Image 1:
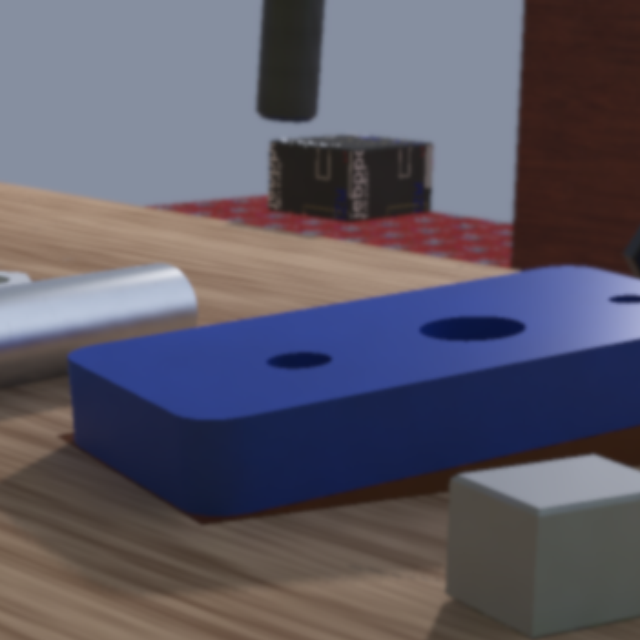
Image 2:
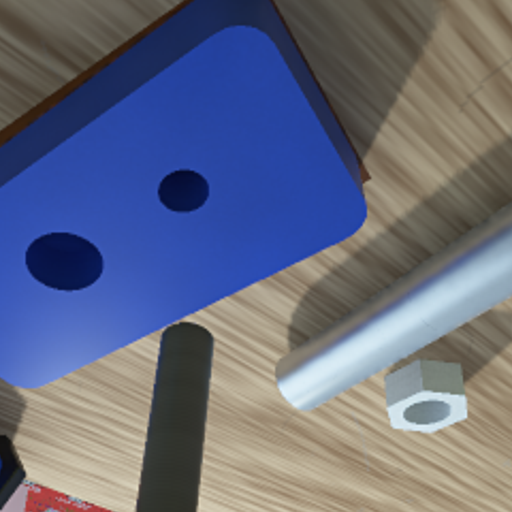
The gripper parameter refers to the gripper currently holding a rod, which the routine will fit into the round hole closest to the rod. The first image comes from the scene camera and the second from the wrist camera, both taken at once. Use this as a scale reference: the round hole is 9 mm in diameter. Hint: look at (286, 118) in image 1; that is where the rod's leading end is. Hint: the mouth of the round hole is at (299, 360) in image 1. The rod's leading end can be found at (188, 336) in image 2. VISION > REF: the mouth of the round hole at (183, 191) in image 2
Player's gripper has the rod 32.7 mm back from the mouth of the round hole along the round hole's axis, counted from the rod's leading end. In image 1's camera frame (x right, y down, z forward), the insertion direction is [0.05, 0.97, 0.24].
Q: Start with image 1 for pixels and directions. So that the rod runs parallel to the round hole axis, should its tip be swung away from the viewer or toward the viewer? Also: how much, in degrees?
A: toward, 1°

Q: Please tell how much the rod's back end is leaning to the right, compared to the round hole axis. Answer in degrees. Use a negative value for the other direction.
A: 7
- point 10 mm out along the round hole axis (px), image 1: (295, 288)
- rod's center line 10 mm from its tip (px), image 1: (291, 41)
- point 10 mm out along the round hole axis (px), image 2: (184, 232)
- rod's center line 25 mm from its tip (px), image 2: (170, 480)
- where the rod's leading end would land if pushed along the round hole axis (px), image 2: (184, 191)
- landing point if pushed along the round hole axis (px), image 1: (298, 360)

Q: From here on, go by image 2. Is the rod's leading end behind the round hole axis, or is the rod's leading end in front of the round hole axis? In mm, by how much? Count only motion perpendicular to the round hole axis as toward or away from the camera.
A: in front, 0.2 mm
